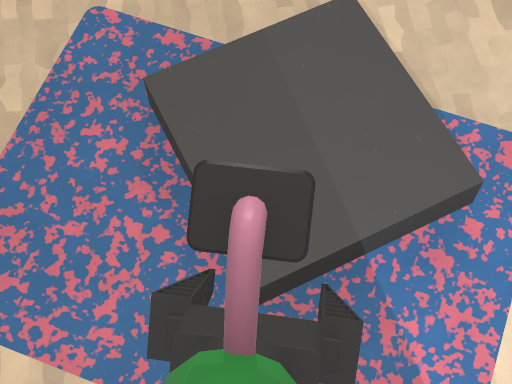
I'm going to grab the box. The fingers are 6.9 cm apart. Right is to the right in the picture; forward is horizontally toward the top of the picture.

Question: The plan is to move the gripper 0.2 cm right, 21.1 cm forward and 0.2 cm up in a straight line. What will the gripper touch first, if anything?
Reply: The box
